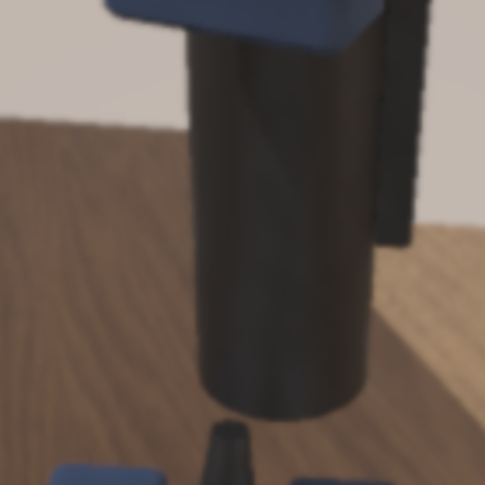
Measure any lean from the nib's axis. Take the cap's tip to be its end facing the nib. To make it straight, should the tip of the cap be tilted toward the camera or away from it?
The tip should be tilted 5° toward the camera.

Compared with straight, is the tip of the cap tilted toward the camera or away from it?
The tip is tilted 5° away from the camera.

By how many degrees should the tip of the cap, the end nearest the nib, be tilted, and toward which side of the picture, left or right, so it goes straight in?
3° to the left

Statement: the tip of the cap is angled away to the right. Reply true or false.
true

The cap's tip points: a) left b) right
b

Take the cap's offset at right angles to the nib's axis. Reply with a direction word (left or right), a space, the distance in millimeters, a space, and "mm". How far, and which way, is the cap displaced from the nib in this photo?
right 3 mm

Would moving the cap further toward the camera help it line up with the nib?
Yes

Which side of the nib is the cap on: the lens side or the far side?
the far side
